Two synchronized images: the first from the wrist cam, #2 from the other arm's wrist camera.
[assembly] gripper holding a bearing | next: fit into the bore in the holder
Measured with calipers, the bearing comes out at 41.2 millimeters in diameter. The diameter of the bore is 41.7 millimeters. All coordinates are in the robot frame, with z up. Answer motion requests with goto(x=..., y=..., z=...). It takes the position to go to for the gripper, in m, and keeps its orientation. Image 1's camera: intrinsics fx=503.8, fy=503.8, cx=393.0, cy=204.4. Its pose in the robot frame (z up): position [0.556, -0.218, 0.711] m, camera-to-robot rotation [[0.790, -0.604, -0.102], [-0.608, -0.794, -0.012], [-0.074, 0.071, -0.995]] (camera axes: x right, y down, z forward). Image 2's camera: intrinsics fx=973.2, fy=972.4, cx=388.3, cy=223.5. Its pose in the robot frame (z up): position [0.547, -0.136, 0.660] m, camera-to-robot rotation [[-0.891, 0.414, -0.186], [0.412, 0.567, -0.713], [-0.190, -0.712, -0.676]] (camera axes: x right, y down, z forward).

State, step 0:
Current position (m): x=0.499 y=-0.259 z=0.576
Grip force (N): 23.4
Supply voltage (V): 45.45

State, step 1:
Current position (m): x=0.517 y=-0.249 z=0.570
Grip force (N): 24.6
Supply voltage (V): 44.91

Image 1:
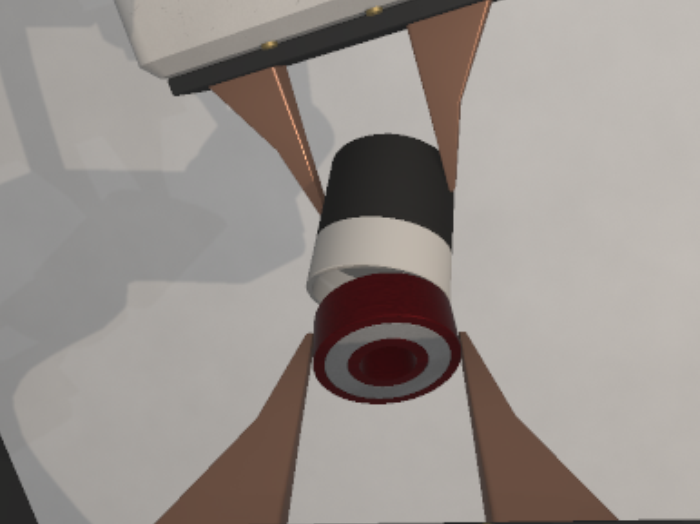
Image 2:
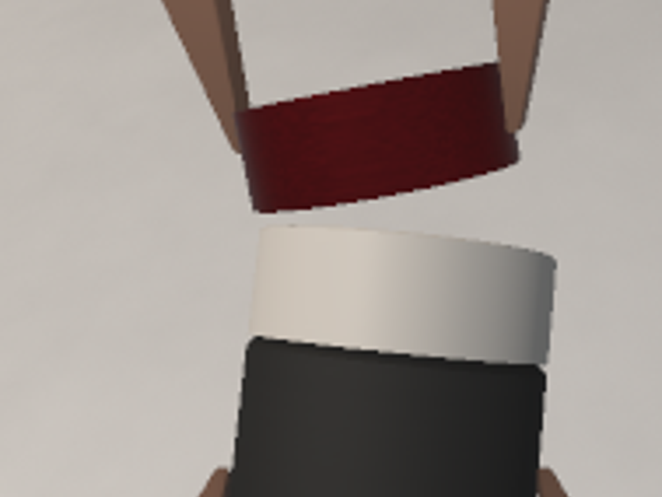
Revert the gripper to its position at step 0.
goto(x=0.499, y=-0.259, z=0.576)
